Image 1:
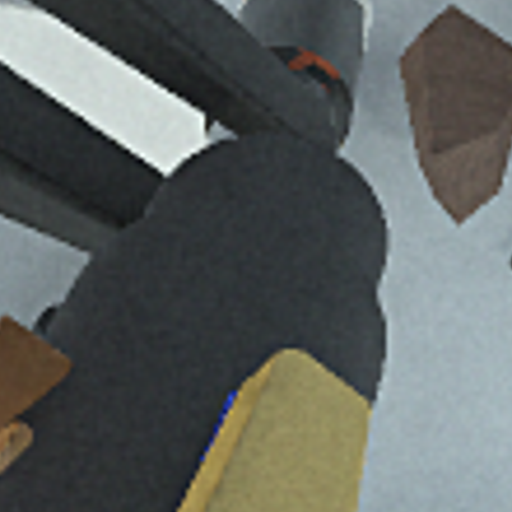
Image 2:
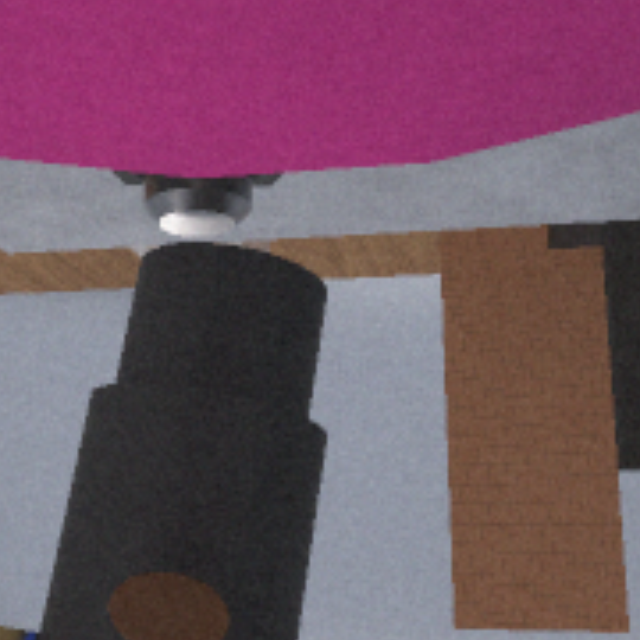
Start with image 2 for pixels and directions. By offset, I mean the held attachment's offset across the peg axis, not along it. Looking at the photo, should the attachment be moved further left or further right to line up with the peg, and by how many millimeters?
Further left, 4.5 mm
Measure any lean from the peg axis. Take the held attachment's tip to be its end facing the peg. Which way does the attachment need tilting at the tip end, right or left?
Left
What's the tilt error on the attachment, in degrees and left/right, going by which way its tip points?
9° right
